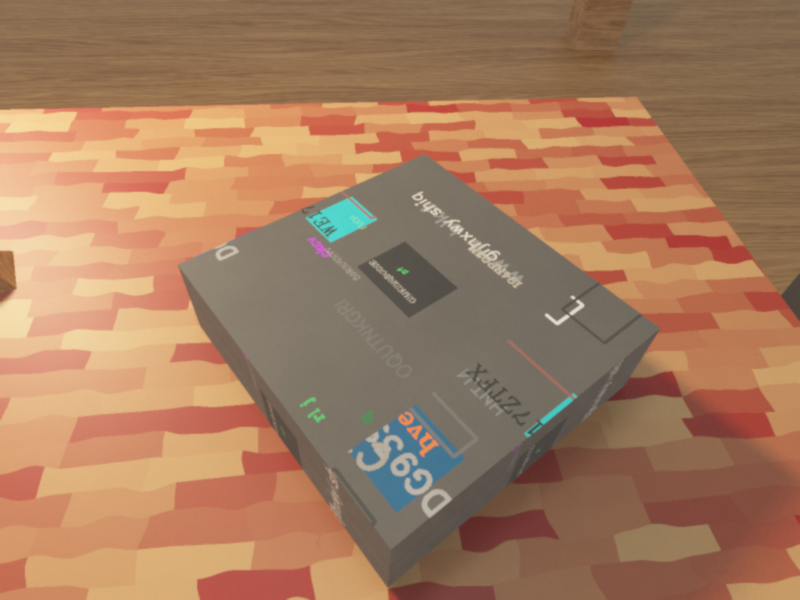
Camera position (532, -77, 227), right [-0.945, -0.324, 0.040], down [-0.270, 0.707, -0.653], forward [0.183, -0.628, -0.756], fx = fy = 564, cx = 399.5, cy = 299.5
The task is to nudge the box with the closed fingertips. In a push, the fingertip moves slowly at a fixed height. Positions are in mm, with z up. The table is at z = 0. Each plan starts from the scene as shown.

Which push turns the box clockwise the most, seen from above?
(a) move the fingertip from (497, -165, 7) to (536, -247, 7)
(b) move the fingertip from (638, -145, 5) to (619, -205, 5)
(b)

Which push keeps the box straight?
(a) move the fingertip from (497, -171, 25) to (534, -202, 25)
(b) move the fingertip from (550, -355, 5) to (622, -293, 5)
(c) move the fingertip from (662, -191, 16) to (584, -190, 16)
(a)

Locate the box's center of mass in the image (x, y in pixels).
(409, 327)

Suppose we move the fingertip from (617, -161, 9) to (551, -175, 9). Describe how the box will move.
It slides, and turns counterclockwise by about 25° (seen from above).

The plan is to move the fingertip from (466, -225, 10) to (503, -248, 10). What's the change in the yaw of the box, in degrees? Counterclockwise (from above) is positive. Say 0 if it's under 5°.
8

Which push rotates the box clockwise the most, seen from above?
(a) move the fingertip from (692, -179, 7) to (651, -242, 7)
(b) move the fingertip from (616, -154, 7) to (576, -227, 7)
(a)
